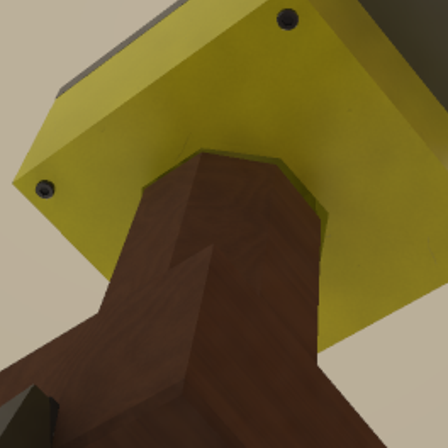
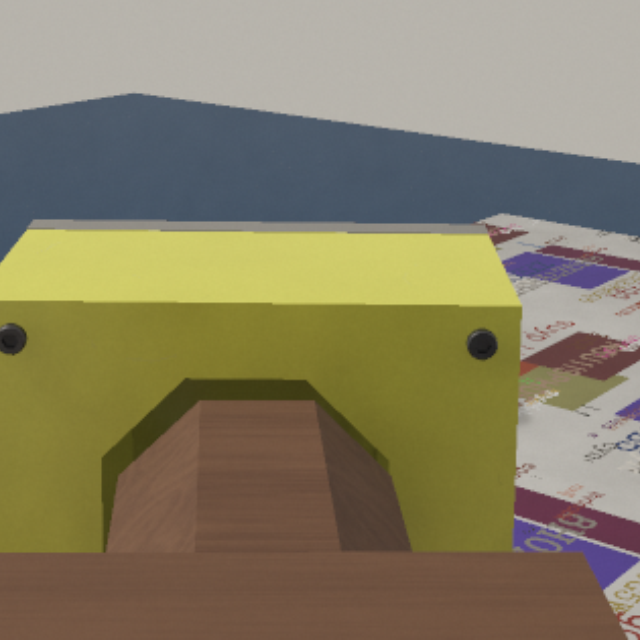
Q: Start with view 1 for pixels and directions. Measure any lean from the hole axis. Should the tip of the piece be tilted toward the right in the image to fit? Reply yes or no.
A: no

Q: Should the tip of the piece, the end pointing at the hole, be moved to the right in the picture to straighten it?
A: No

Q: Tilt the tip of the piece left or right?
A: Left

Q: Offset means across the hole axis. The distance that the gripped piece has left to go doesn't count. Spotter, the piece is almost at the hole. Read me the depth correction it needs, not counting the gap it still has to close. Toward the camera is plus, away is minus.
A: -1 mm

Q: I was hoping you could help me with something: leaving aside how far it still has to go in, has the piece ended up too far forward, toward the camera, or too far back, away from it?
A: forward

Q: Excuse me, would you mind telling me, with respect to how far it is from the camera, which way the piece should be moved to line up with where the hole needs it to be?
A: Farther from the camera

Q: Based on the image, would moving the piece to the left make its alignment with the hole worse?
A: Yes

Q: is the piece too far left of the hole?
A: yes

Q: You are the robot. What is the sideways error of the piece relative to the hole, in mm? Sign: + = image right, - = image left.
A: -1 mm

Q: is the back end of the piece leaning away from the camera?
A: no

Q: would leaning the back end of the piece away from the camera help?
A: yes
